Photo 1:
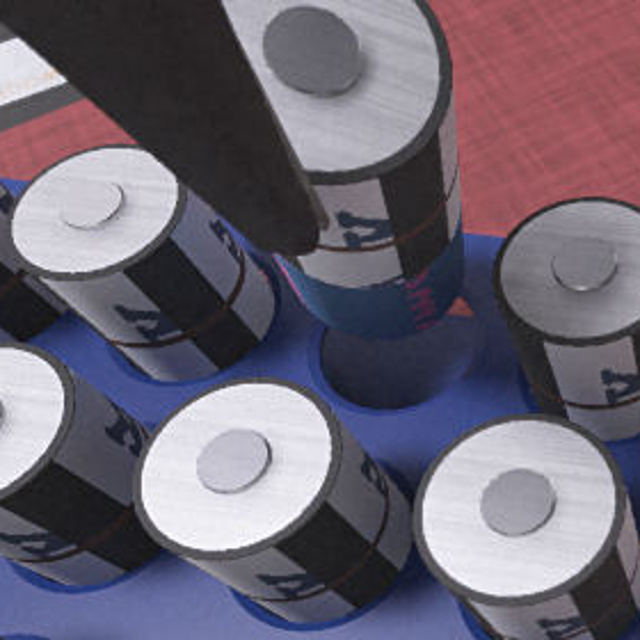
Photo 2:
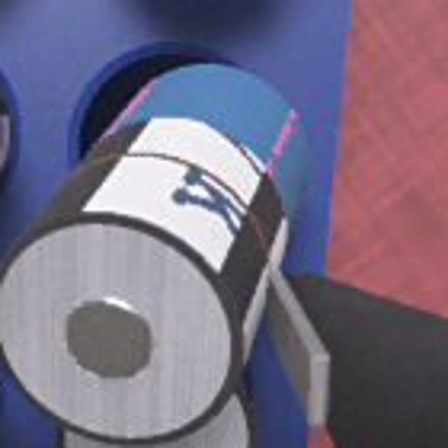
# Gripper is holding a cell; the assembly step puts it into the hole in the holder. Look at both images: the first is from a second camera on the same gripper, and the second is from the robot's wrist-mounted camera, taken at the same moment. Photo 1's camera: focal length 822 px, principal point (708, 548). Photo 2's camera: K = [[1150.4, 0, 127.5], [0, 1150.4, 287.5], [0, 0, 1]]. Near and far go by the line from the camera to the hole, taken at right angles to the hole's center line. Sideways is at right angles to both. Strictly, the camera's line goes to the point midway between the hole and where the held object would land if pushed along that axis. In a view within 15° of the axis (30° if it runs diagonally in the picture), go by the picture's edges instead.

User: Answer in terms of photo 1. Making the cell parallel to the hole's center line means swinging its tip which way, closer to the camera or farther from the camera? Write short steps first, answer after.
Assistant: If it were straight, the cell would be seen about 46° from end-on
It's seen about 23° from end-on
Its rear end leans 46 - 23 = 23° closer to the camera, so its tip points farther from the camera
Answer: Closer
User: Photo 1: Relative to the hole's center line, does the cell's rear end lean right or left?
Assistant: Right
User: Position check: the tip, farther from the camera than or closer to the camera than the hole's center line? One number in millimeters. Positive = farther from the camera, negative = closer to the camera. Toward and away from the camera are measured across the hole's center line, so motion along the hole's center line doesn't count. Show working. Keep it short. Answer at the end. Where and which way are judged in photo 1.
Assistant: Tip at (377, 258), hole at (396, 338)
Gap along the axis ≈ 17.3 mm
Pushed straight in, it lands at (409, 315)
Its miss has a component of 15.7 px farther from the camera
Scale that way ≈ 3.75 px/mm
Offset = 15.7 / 3.75 = 4.2 mm
Answer: +4.2
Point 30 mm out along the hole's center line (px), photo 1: (333, 235)
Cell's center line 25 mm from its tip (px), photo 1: (358, 196)
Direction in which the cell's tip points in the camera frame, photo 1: [-0.26, 0.07, 0.96]
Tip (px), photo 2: (211, 159)
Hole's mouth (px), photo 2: (170, 148)
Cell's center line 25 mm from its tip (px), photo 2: (177, 219)
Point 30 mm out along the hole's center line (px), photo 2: (177, 155)
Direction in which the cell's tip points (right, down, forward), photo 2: [0.26, -0.45, 0.85]
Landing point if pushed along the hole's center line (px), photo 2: (204, 155)
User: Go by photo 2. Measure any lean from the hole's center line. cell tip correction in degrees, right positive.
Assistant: -15
